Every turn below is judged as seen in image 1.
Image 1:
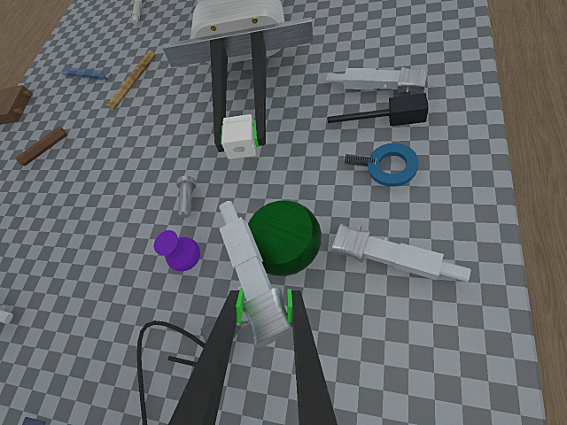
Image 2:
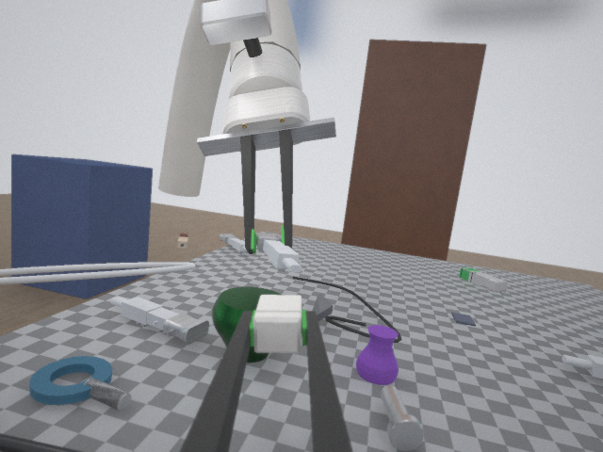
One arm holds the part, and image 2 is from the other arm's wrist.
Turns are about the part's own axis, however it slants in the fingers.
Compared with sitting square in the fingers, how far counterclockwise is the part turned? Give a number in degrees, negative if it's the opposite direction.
18
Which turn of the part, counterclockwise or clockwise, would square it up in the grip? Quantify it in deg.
clockwise, 18°
